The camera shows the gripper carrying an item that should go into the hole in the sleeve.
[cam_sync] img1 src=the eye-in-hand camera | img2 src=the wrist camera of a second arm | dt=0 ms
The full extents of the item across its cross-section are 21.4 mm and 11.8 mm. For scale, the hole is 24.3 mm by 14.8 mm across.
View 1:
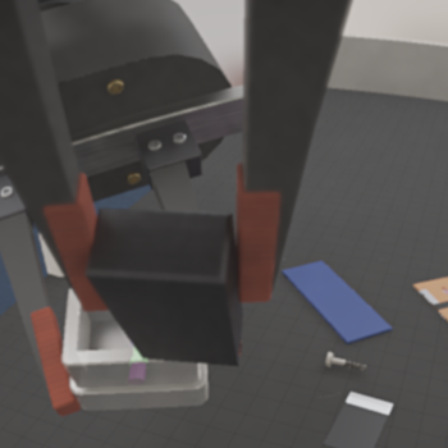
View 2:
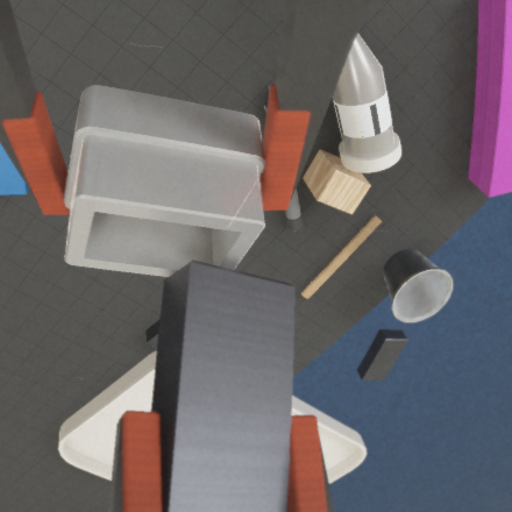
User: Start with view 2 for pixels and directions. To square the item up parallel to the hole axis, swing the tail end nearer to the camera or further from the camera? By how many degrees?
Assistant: nearer, 9°
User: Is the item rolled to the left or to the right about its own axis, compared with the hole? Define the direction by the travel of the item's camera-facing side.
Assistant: right
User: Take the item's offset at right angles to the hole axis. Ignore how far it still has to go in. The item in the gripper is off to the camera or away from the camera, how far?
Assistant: Away from the camera, 10.5 mm.
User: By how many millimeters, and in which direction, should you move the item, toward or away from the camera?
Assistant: 10.5 mm toward the camera
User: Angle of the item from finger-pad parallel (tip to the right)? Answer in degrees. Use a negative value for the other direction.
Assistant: 4
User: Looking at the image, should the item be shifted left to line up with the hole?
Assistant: Yes
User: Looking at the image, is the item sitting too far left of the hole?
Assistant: No
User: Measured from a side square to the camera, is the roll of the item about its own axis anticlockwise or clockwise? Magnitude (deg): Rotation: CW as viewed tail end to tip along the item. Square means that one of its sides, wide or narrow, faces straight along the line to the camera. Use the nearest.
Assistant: clockwise, 28°
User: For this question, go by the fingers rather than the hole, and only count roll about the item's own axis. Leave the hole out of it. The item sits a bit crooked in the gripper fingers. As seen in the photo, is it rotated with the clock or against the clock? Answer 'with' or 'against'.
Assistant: with
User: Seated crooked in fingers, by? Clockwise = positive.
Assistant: +9°
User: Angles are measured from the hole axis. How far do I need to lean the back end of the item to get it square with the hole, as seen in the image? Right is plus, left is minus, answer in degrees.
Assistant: 7°
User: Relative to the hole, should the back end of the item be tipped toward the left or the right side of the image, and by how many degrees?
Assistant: Toward the right side, 7 degrees
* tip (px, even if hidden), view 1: (193, 338)
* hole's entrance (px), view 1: (129, 320)
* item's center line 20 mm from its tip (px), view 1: (181, 305)
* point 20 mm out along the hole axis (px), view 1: (114, 270)
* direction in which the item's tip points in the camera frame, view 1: [0.04, 0.36, 0.93]
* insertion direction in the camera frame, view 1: [-0.01, 0.53, 0.85]
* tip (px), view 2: (229, 280)
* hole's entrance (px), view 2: (159, 246)
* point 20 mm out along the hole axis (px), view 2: (159, 357)
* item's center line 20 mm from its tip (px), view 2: (222, 387)
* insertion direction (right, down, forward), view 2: [-0.04, -0.82, 0.57]
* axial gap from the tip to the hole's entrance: 1.4 mm
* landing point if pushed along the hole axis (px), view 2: (229, 273)
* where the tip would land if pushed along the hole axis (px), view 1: (193, 341)
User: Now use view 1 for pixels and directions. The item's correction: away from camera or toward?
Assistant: Away from the camera.
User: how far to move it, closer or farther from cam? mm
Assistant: farther, 9.0 mm
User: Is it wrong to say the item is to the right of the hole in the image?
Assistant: No
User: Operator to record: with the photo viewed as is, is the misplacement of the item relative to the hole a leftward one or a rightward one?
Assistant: Rightward
